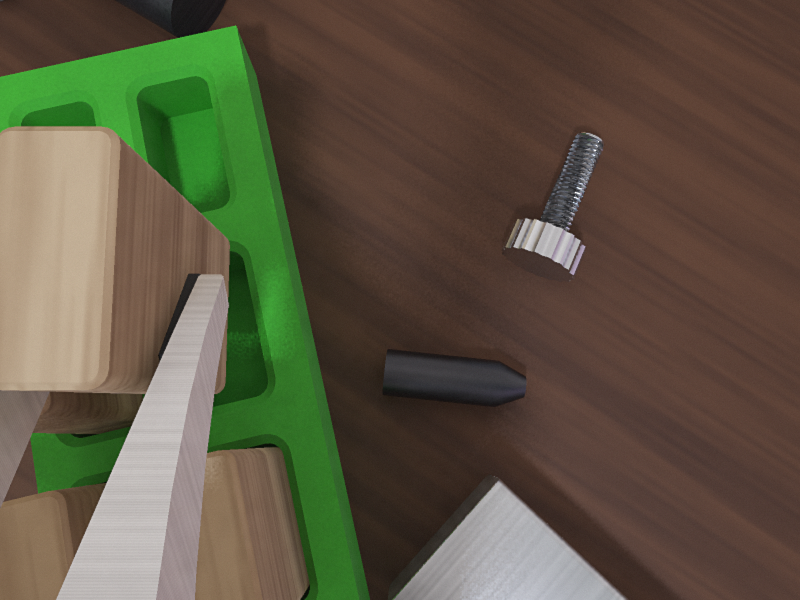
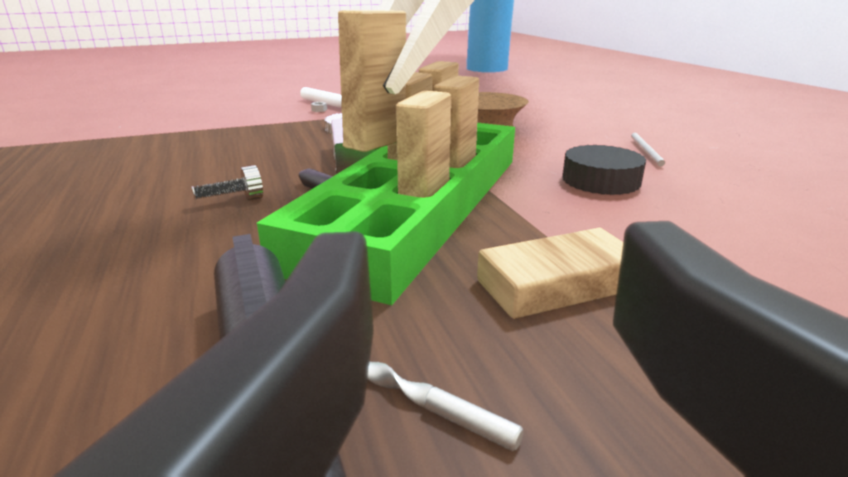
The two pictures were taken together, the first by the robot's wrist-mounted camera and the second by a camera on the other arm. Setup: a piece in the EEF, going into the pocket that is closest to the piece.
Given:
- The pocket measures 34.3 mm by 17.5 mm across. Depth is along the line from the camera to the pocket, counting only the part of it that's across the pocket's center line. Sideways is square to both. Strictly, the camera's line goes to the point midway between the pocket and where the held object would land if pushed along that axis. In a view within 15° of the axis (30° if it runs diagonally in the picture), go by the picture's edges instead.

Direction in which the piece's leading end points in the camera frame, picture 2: [-0.02, 0.91, 0.42]
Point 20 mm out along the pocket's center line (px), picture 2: (373, 137)
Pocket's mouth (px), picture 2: (374, 174)
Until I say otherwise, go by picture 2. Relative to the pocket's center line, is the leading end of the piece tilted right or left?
Left
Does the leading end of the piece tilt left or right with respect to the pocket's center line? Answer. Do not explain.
Left
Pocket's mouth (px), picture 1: (215, 326)
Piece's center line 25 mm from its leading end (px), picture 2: (374, 92)
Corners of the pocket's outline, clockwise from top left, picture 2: (343, 183), (375, 162), (404, 166), (374, 188)
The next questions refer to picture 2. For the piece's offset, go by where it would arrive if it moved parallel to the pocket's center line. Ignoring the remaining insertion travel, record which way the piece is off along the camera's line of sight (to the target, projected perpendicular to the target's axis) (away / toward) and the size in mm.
Toward, 0.9 mm
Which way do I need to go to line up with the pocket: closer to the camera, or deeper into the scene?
Deeper into the scene.
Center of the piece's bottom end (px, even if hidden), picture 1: (189, 313)
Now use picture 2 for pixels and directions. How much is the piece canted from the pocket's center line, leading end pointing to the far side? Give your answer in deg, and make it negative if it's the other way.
-2
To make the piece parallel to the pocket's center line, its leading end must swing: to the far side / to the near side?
Far side
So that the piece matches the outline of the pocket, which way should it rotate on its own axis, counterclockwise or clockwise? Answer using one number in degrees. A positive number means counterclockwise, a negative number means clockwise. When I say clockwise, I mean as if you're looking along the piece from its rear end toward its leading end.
+13
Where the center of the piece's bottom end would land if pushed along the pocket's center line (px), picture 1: (211, 325)
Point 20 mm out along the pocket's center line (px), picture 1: (190, 311)
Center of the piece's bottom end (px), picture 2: (374, 143)
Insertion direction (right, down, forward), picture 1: [0.01, 0.18, 0.98]
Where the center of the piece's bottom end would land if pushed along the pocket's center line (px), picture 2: (376, 175)
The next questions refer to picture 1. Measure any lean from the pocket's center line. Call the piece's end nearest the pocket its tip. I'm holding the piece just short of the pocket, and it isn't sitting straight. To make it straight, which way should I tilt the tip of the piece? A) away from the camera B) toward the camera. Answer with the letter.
B
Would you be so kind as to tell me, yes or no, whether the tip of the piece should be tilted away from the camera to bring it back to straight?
No
